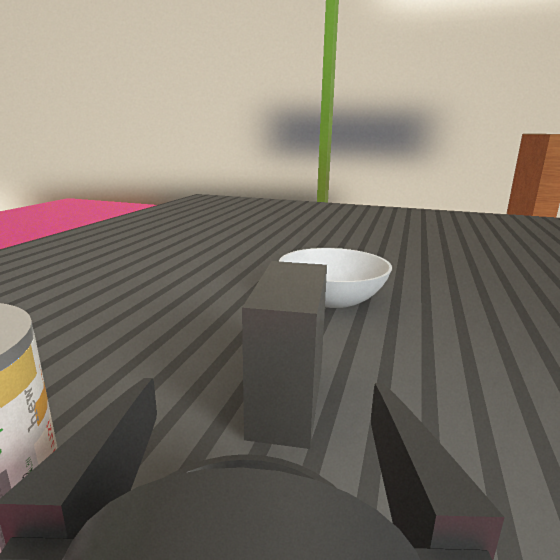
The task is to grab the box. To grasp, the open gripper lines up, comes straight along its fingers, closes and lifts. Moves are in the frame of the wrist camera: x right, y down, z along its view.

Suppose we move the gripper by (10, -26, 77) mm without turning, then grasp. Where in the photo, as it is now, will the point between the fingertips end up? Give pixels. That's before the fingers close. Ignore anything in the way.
(286, 313)

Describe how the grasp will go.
It slips out as the fingers close.

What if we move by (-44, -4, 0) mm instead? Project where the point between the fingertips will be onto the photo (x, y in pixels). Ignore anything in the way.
(144, 388)

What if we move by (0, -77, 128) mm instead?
(270, 232)

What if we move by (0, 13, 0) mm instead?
(263, 433)
